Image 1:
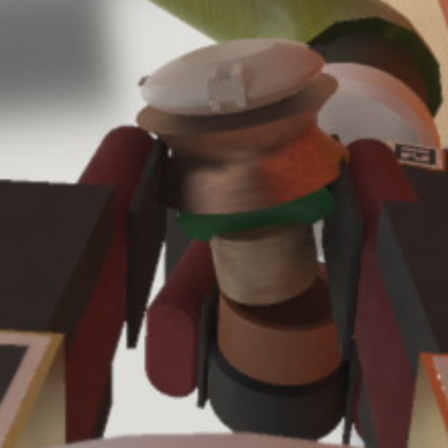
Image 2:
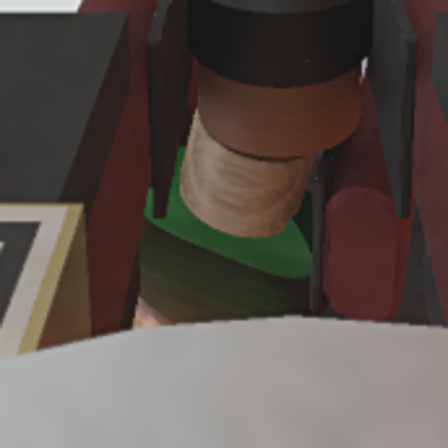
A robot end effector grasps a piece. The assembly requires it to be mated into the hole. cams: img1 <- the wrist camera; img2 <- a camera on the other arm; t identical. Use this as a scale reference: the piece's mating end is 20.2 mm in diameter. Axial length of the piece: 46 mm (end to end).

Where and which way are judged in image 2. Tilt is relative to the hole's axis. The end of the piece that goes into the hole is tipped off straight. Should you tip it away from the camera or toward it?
away

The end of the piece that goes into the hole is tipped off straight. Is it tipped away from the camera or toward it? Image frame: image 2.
toward

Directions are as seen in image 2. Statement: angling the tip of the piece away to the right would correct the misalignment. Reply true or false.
false

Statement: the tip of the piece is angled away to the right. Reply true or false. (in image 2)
true

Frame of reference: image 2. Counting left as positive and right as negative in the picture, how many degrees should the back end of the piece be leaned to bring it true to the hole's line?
-13°

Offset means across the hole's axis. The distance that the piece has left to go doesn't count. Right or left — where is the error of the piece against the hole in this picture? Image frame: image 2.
Left
